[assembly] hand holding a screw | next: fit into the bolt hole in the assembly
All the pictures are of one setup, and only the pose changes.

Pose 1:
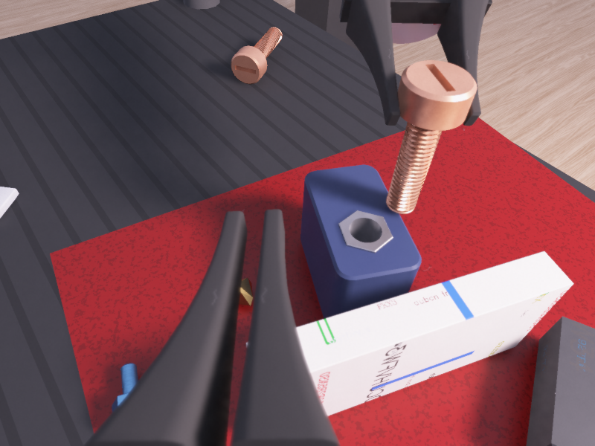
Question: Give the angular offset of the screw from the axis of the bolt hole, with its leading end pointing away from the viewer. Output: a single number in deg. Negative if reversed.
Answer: 0
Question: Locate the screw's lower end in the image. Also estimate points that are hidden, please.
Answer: [400, 203]
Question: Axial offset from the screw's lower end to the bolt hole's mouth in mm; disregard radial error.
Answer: 1.4 mm

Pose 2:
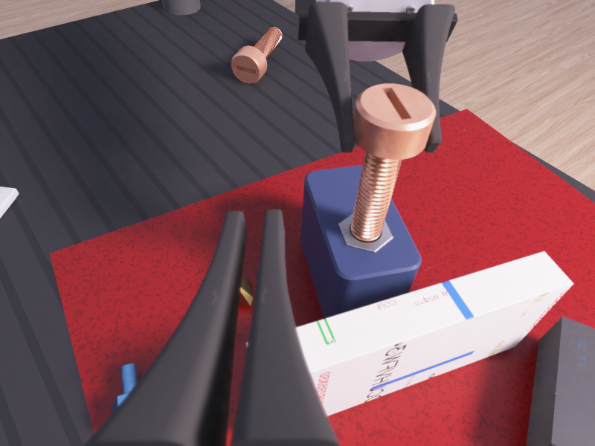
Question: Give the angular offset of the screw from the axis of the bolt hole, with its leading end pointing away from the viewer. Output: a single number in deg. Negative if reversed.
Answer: 0
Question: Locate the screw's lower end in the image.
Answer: [365, 229]
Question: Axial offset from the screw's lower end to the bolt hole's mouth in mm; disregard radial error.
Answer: 0.1 mm

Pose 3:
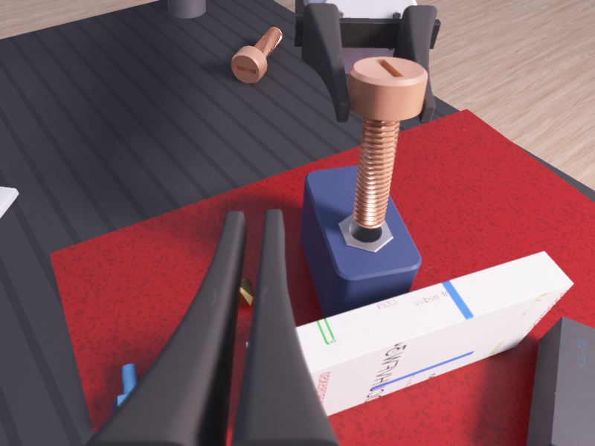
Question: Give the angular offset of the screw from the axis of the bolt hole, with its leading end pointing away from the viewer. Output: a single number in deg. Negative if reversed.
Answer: -10
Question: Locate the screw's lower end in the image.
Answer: [368, 219]
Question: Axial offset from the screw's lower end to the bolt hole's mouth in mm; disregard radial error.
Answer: 9.8 mm

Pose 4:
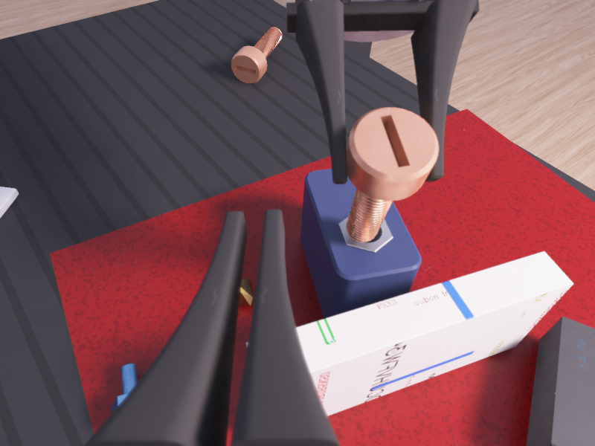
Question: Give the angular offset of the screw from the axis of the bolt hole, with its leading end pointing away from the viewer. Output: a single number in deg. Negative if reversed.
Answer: 17
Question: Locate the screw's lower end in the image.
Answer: [361, 228]
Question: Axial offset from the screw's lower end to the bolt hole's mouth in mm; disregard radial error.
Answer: 7.2 mm

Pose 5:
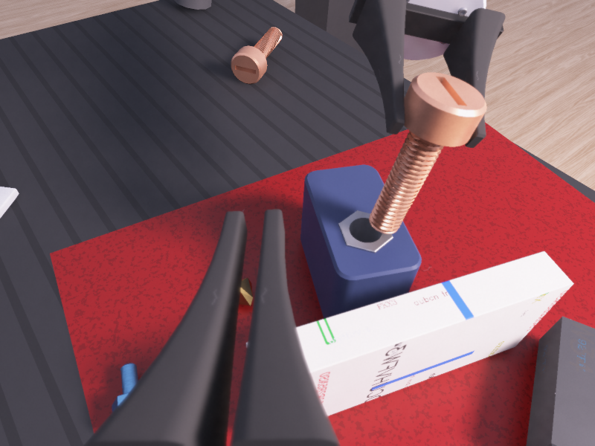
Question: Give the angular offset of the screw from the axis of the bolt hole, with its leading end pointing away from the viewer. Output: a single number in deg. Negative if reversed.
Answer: -6
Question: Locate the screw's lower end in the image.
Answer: [383, 223]
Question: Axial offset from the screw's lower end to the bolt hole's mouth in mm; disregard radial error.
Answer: 5.3 mm

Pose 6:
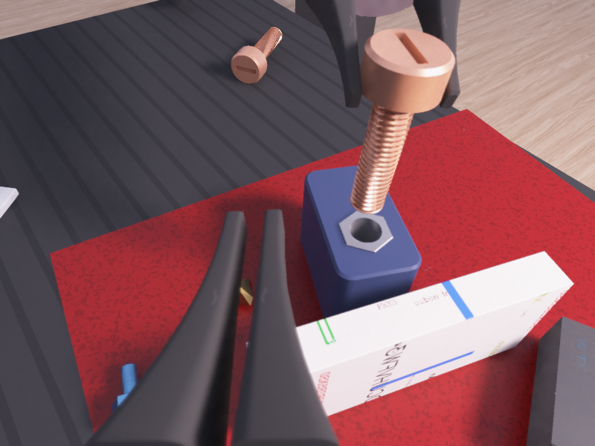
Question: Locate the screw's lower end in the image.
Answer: [366, 202]
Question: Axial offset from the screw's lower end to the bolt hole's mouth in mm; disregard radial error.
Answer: 30.0 mm

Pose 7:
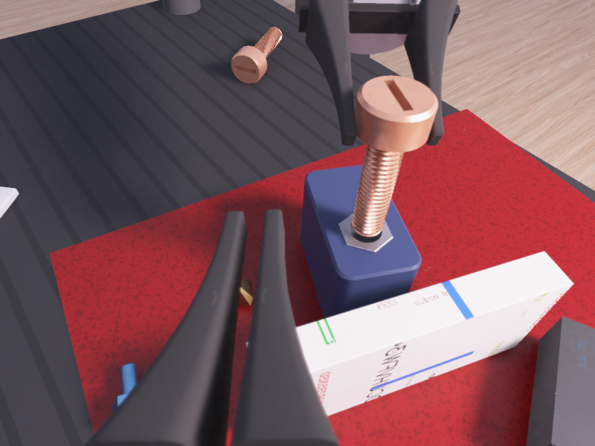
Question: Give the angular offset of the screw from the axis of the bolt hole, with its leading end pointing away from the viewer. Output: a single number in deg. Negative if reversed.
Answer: 0
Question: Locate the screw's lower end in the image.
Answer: [367, 225]
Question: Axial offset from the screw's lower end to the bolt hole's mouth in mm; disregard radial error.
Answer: 4.3 mm

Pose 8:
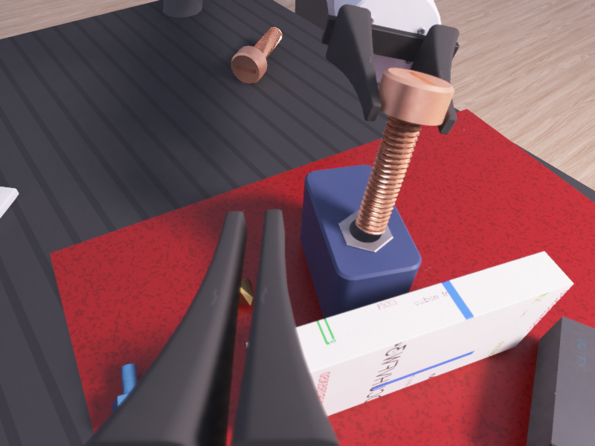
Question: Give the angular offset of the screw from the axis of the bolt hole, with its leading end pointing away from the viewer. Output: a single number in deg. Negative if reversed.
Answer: -20
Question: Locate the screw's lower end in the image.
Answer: [369, 226]
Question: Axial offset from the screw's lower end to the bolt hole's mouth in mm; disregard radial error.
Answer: 3.2 mm
